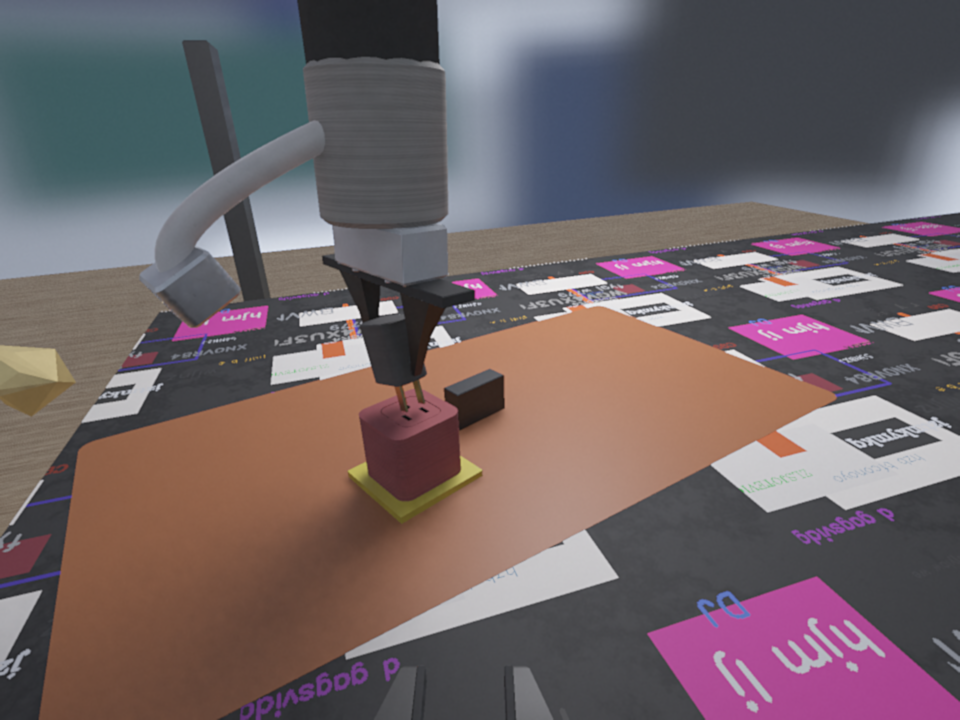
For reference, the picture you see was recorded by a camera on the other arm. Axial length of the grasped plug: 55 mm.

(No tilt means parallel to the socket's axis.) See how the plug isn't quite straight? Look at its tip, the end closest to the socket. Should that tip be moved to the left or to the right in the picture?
Left
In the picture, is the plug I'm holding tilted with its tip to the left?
No
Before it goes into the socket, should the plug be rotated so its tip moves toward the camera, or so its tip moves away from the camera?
It should be rotated so its tip moves away from the camera.
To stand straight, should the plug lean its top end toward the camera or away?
toward
